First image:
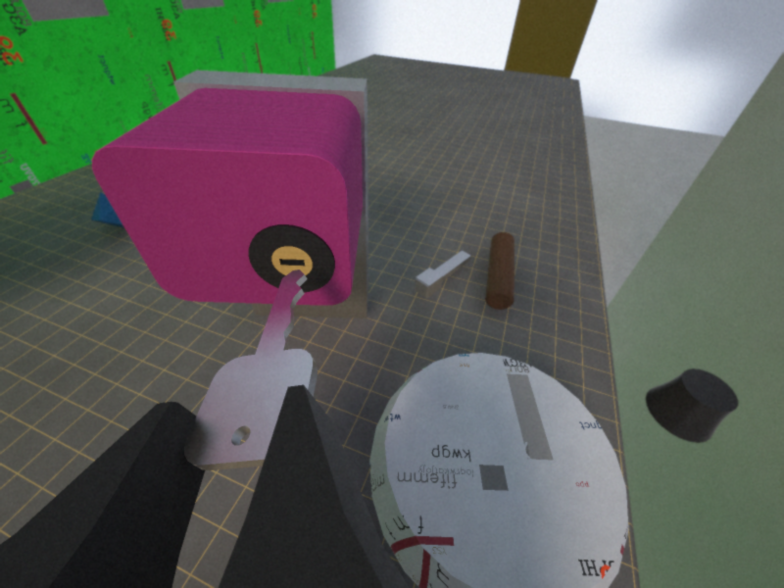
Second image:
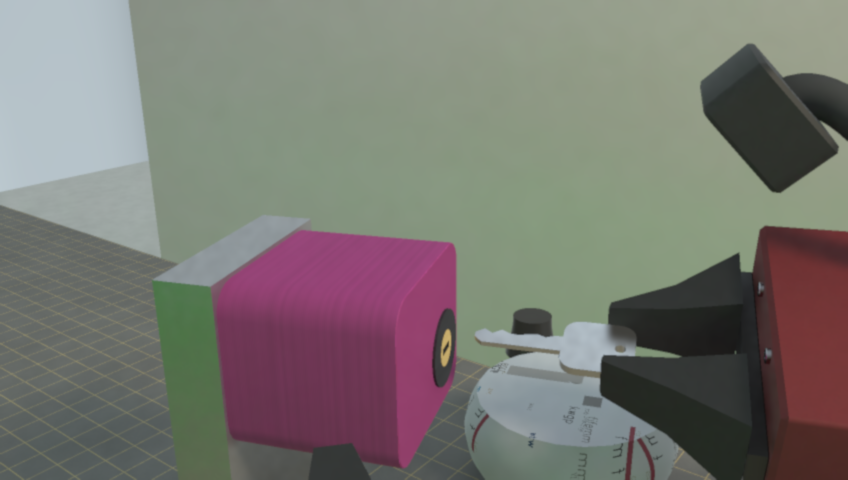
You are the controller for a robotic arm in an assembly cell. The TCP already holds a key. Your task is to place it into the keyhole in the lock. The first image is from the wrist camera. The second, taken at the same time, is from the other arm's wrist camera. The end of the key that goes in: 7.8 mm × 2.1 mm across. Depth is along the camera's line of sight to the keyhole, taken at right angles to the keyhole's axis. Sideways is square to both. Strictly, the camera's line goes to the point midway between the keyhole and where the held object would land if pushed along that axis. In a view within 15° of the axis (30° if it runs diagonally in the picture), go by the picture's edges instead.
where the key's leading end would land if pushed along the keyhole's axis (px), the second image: (449, 332)
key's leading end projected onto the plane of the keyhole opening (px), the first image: (303, 253)
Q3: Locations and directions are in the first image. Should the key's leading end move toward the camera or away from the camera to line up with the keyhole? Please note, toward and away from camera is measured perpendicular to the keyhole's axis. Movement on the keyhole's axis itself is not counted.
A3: away
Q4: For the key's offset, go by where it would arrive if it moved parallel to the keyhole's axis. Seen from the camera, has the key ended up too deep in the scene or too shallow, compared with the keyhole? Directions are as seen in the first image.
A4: Too shallow
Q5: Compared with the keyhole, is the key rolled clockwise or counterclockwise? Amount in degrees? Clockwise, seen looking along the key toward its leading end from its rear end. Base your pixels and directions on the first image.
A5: counterclockwise, 15°
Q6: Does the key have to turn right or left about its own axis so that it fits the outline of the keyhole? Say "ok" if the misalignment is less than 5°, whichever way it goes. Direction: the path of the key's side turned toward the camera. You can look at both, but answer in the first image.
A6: right
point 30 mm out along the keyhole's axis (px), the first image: (269, 328)
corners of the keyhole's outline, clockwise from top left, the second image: (449, 339), (449, 346), (443, 356), (442, 349)
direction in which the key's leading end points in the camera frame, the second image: [-0.96, -0.08, 0.28]
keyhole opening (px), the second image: (446, 347)
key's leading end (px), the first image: (297, 272)
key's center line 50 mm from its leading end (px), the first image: (248, 426)
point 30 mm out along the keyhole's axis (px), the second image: (525, 357)
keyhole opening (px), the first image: (292, 262)
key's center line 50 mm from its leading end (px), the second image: (612, 351)
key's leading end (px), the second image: (475, 335)
